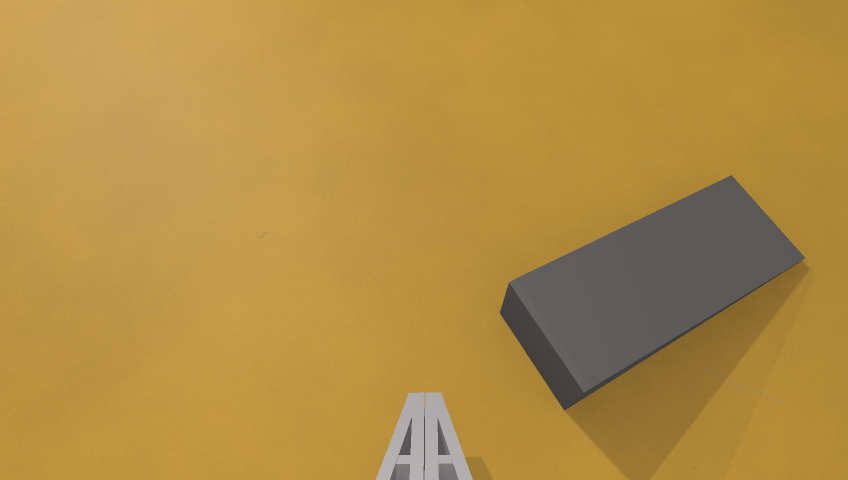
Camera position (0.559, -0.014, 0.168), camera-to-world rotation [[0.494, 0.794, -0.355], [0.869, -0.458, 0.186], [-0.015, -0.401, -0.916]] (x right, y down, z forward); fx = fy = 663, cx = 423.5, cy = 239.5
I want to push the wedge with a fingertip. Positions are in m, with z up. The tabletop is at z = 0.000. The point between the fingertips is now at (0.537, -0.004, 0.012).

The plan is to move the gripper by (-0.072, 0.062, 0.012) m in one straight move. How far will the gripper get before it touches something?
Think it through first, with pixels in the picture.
Path of the gripper's tip: (425, 415) to (494, 55)
Height above the table: 0.012 m to 0.024 m
Nothing is in the way.
Answer: All the way

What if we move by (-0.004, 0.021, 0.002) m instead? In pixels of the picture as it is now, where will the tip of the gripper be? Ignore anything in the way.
(492, 353)
